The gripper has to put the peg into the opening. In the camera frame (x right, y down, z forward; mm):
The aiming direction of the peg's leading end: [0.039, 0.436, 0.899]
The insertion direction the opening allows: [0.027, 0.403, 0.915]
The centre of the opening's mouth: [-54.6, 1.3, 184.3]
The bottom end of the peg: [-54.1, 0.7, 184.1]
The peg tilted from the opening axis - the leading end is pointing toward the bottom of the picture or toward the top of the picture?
down
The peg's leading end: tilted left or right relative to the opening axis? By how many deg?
right, 1°
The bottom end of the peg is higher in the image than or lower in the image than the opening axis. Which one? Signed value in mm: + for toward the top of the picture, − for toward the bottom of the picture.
0.5
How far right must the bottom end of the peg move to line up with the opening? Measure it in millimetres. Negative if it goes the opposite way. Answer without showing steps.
-0.5
